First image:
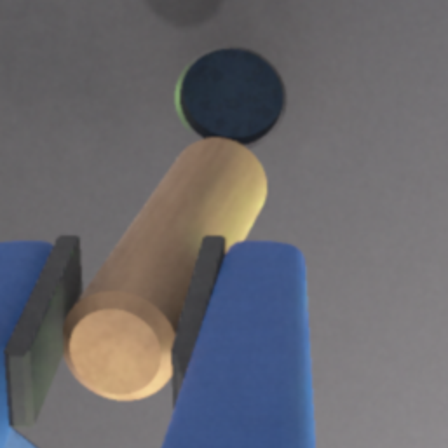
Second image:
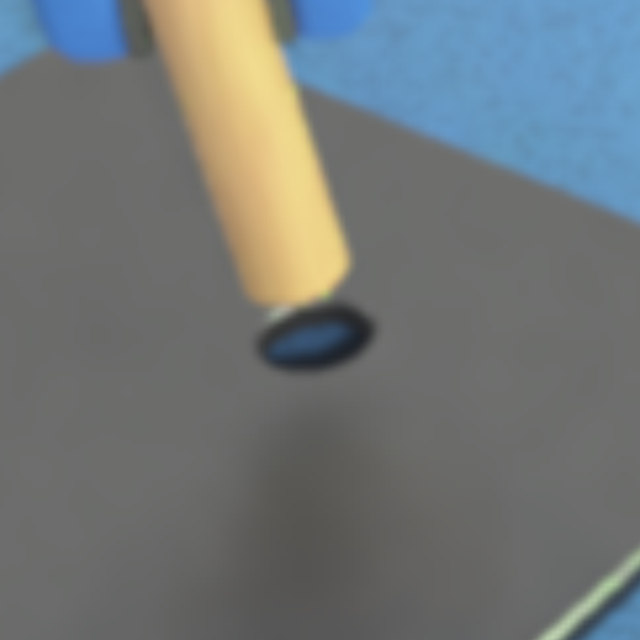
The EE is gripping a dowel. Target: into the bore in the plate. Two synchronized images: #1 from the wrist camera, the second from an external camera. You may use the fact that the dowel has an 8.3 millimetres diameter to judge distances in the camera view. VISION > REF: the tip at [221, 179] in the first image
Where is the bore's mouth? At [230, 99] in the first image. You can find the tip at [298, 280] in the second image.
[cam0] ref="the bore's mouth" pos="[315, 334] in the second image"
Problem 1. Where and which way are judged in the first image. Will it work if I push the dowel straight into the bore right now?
No. Tilt the dowel's tail end 6.7 degrees right and 2.3 degrees towards the camera, pivoting on its tip. Shift the dowel 1.2 mm left and 4.1 mm towards the camera. Then guide it straight in.
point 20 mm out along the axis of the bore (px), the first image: [205, 181]
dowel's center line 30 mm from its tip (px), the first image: [123, 338]
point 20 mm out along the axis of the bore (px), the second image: [282, 135]
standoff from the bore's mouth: 8.8 mm
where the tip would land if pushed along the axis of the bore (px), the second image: [313, 366]
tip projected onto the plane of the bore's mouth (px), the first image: [231, 143]
